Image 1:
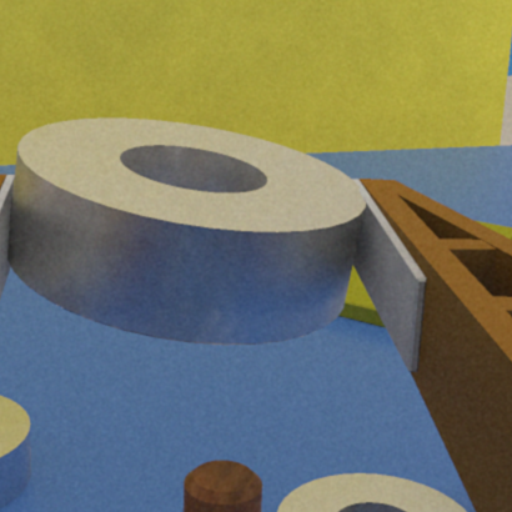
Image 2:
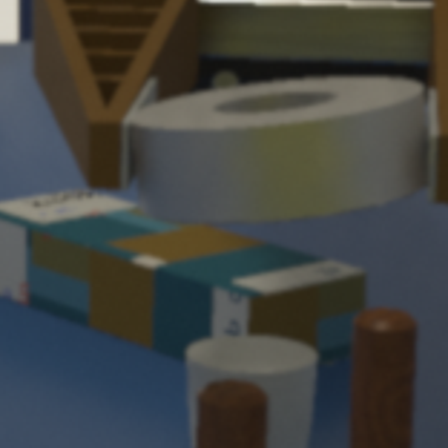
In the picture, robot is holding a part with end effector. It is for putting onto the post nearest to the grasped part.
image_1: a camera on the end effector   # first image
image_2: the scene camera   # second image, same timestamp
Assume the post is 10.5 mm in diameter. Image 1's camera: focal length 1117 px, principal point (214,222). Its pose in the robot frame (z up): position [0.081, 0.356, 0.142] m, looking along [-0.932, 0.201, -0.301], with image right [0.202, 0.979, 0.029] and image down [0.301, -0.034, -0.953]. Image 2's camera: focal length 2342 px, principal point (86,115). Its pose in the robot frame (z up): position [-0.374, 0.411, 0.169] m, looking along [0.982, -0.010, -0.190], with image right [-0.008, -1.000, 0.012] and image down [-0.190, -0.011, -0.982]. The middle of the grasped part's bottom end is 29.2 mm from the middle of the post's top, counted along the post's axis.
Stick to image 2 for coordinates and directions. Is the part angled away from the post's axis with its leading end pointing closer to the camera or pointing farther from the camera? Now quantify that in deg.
2 deg closer
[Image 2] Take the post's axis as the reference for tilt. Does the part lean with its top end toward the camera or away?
away
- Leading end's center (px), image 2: (284,193)
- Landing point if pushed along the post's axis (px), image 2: (279,389)
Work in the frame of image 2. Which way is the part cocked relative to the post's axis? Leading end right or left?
Right
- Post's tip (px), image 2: (232,387)
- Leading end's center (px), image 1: (177,269)
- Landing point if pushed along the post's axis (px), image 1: (173,477)
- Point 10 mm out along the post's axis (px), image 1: (225,407)
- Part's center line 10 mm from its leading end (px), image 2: (277,124)
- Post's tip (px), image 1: (223,475)
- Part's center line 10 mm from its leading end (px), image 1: (189,193)
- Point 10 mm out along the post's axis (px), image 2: (234,321)
